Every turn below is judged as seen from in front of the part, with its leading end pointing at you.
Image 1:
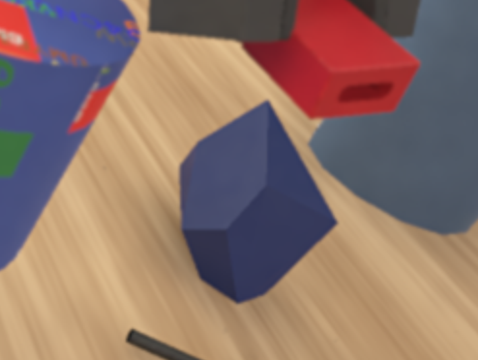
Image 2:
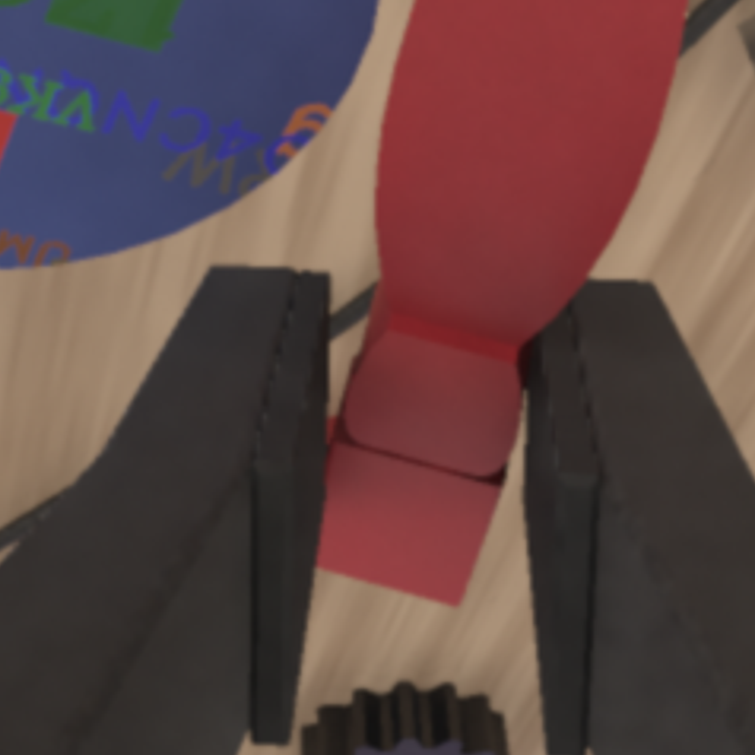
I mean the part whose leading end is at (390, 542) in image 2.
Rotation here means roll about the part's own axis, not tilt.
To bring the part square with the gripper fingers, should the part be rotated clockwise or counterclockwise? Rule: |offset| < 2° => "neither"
Clockwise
